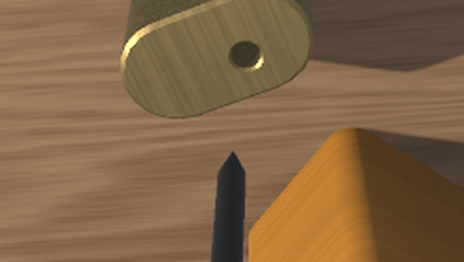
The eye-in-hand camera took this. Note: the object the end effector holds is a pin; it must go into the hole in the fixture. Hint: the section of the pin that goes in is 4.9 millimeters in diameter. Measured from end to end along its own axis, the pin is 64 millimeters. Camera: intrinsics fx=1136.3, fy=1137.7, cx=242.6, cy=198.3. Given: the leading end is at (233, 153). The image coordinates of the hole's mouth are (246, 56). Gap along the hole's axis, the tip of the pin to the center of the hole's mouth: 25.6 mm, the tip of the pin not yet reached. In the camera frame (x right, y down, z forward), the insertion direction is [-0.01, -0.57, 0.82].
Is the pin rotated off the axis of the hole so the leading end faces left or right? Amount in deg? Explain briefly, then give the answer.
Leading end at (233, 153)
20 mm back along its center line: (229, 218)
If it were straight, that would be at (233, 220)
The difference has a component of 3.8 px left
At about 6.23 px/mm, that's 3.8 / 6.23 = 0.6 mm
Its tail end leans asin(0.6 / 20) = 2° that way, so its leading end points right
Answer: Right, 2°

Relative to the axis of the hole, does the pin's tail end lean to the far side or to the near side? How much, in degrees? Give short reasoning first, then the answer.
If it were straight, the pin would be seen about 33° from end-on
It's seen about 31° from end-on
Its tail end leans 33 - 31 = 2° to the near side, so its leading end points to the far side
Answer: Near side, 2°

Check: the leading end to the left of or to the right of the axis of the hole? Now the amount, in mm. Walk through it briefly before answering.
Leading end at (233, 153), hole at (246, 56)
Gap along the axis ≈ 25.6 mm
Pushed straight in, it lands at (233, 81)
Its miss has a component of 12.9 px left
Scale that way ≈ 5.2 px/mm
Offset = 12.9 / 5.2 = 2.5 mm
Answer: Left, 2.5 mm

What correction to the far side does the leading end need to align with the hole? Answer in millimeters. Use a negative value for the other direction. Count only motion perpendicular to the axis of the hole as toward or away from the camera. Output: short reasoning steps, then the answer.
Leading end at (233, 153), hole at (246, 56)
Gap along the axis ≈ 25.6 mm
Pushed straight in, it lands at (233, 81)
Its miss has a component of 25.2 px to the far side
Scale that way ≈ 4.6 px/mm
Offset = 25.2 / 4.6 = 5.5 mm
Answer: -5.5

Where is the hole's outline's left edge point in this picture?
(231, 56)

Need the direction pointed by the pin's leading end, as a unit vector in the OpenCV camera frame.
[0.02, -0.55, 0.83]

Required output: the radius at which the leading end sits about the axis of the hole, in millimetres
6.0 mm
